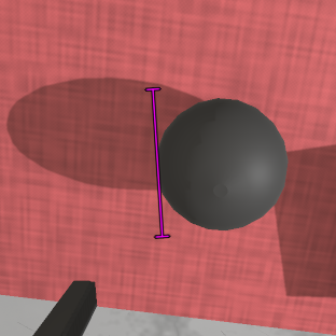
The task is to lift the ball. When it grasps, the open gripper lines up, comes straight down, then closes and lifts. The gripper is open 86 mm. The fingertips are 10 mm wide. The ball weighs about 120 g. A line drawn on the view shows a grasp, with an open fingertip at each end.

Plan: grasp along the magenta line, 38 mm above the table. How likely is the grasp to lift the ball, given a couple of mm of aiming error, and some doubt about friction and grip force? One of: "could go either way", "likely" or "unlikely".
unlikely
